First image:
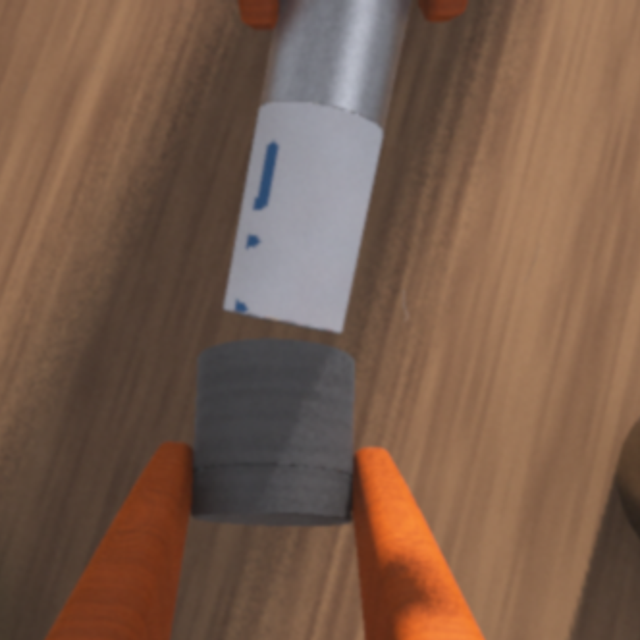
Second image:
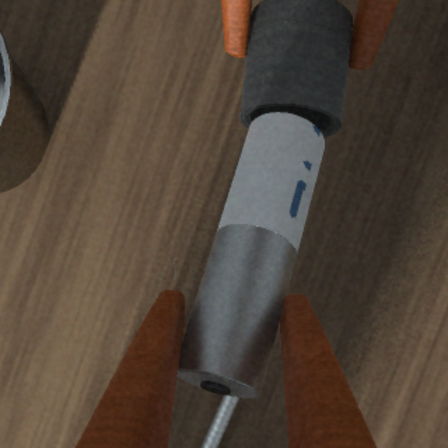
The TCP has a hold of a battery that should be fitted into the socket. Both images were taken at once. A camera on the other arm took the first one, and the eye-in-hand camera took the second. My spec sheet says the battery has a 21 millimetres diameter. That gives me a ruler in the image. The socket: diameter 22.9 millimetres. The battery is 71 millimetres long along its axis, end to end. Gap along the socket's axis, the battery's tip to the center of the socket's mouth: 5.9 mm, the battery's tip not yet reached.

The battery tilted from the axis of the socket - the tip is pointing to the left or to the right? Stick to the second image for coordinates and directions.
Right
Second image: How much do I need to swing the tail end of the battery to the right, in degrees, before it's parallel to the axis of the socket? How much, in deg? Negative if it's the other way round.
8
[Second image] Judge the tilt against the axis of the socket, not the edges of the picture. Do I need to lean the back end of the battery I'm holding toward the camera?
No.
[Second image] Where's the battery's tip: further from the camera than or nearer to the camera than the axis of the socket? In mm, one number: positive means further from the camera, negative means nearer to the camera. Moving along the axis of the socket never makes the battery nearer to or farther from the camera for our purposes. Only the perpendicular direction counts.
-4.9
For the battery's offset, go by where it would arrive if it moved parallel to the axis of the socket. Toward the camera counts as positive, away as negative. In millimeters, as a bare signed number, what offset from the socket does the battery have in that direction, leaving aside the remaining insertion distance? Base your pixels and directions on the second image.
4.9
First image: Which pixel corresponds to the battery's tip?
[282, 322]
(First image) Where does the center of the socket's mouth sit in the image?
[276, 363]
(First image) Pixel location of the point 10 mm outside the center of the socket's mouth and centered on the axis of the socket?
[277, 309]
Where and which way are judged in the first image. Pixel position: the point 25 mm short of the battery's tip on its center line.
[311, 174]
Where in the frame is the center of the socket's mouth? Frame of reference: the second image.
[290, 123]
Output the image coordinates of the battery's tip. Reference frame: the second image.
[286, 138]
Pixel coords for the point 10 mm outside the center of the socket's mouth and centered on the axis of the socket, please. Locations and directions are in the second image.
[286, 159]
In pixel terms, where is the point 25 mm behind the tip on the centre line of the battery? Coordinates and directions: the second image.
[263, 218]
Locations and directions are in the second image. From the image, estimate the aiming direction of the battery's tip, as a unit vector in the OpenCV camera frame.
[0.27, -0.92, 0.30]
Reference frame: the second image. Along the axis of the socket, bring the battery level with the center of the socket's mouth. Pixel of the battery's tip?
[289, 116]
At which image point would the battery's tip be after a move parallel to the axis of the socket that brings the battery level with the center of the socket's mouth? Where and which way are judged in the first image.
[281, 355]
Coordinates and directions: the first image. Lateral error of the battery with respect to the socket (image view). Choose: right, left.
Right
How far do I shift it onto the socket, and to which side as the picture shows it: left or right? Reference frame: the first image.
0.8 mm to the left
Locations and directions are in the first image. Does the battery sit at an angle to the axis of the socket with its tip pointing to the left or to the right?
Left
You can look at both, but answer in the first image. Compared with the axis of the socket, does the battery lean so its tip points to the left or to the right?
Left
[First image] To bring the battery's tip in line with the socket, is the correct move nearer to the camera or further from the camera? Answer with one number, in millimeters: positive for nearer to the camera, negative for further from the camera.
-4.8
